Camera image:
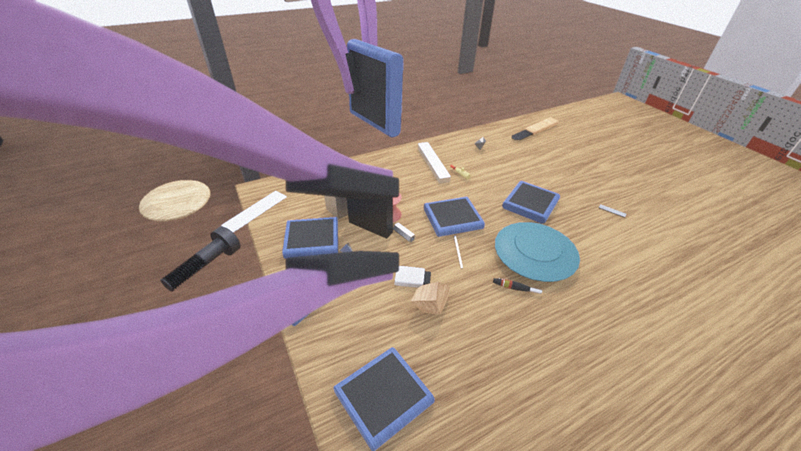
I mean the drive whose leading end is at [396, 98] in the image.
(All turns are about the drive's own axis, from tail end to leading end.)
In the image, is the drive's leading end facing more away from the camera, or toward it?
Toward
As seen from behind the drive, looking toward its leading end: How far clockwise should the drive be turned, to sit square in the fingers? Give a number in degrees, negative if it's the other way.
+4.4
